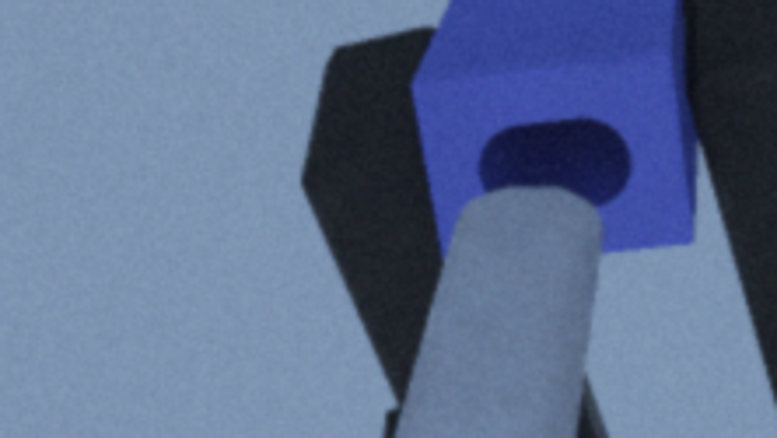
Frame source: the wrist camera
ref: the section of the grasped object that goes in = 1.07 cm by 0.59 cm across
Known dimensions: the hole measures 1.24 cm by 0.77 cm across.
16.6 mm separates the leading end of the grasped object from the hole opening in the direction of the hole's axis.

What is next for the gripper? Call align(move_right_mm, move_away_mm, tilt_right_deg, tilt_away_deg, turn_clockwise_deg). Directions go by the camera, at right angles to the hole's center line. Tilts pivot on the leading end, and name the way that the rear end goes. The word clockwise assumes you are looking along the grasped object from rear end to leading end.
align(0.8, 2.2, -1, -3, -6)
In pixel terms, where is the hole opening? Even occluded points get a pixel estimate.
(554, 167)
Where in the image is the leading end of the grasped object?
(534, 209)
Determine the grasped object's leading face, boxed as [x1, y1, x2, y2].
[491, 186, 577, 231]
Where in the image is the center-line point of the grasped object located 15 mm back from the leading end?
(515, 298)
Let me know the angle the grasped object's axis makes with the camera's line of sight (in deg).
24
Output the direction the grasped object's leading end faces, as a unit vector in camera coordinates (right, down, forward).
[0.04, -0.51, 0.86]
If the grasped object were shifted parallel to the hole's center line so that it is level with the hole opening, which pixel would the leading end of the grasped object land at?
(551, 138)
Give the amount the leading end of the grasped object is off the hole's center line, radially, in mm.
2
